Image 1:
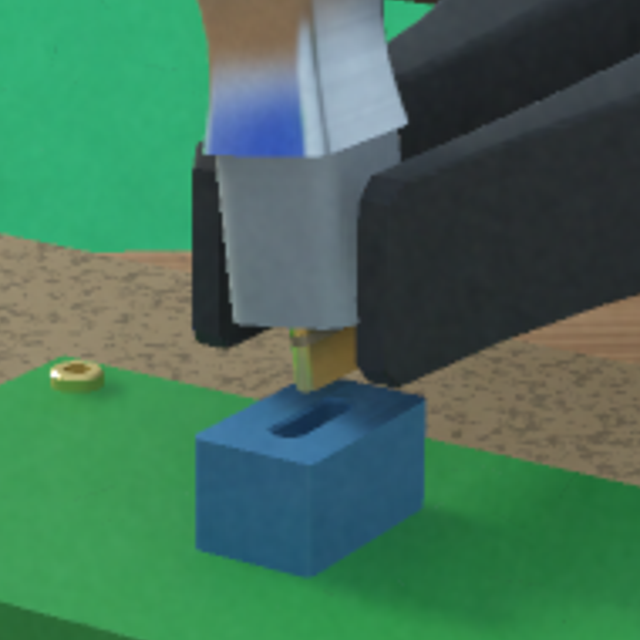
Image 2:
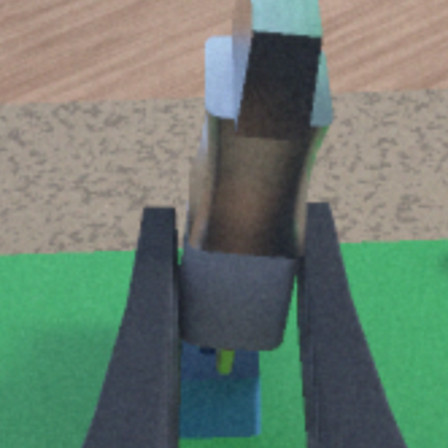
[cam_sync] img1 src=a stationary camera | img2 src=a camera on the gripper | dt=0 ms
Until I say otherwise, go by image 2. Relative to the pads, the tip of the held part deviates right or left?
Left

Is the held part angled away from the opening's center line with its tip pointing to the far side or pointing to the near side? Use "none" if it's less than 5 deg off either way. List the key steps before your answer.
If it were straight, the held part would be seen about 46° from end-on
It's seen about 46° from end-on
Its rear end leans 46 - 46 = 0°
So: none

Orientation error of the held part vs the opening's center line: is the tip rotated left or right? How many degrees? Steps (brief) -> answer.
Tip at [223, 347]
30 mm back along its center line: [261, 116]
If it were straight, that would be at [215, 112]
The difference has a component of 46.0 px right
At about 10.78 px/mm, that's 46.0 / 10.78 = 4.3 mm
Its rear end leans asin(4.3 / 30) = 8° that way, so its tip points left
So: Left, 8 deg

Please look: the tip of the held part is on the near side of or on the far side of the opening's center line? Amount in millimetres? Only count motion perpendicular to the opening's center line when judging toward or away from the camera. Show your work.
Image 2: tip at [223, 347], opening at [208, 323]
Image 1: tip at [331, 377], opening at [312, 417]
Let g be the gap along the axis, d the offset away from image 2's camera, and s the offset to the right in image 2
s ≈ 1.5 mm
In image 2 it looks -2.6 mm out along the axis: 0.73 g + 0.68 d = -2.6
In image 1 it looks 3.1 mm out along the axis: 0.94 g - 0.3 d + 0.18 s = 3.1
Solving: g = 1.3 mm, d = -5.3 mm
So: Near side, 5.3 mm

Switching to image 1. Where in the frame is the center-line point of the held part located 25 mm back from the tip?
[298, 56]

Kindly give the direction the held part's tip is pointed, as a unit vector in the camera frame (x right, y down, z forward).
[0.10, 0.96, 0.28]

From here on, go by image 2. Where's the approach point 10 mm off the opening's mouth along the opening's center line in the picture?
[205, 254]

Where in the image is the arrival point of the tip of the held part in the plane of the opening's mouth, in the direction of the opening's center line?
[224, 355]

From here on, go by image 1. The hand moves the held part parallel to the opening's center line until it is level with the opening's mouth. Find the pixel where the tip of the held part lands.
[330, 393]

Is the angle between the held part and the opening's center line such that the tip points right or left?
Right

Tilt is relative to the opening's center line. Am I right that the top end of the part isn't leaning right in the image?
Yes
